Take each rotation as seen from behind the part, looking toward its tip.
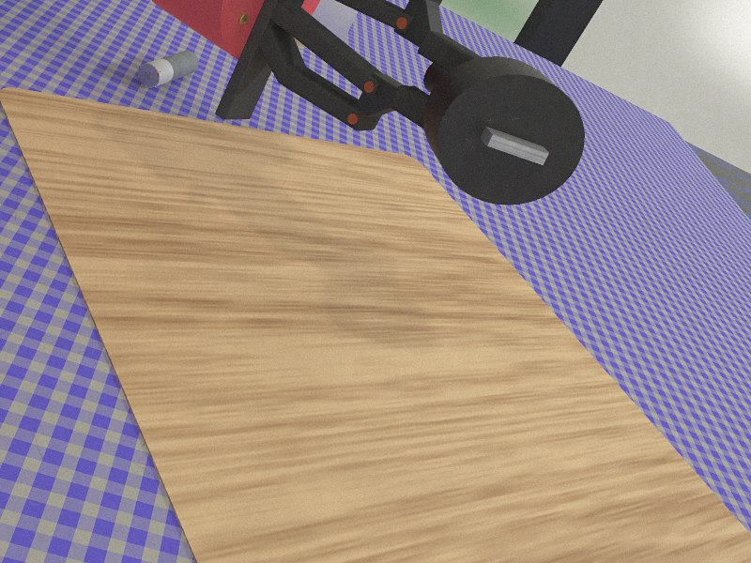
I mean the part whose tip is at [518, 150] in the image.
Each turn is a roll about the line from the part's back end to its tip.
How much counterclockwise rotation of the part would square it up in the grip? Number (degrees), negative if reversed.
5.7
